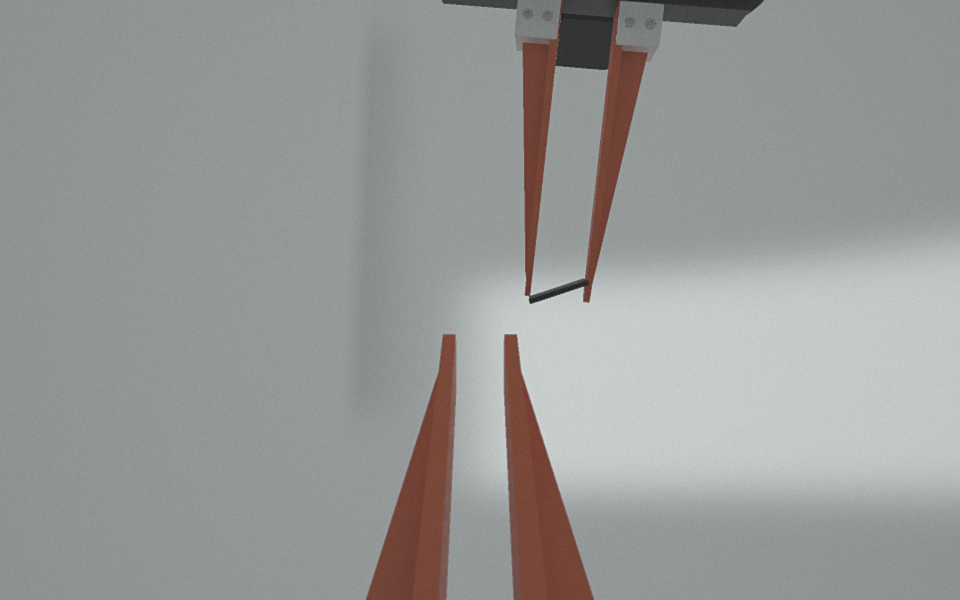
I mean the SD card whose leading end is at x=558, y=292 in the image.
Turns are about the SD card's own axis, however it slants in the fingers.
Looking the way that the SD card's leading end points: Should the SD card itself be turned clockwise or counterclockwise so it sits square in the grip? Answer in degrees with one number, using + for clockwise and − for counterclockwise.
-25
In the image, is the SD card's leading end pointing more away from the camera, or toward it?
toward
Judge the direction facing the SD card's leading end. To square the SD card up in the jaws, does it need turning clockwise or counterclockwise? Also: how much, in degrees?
25 deg clockwise
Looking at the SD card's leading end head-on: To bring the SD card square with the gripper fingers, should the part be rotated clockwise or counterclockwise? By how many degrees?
25 deg clockwise
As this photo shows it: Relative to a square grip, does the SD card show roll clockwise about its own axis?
no
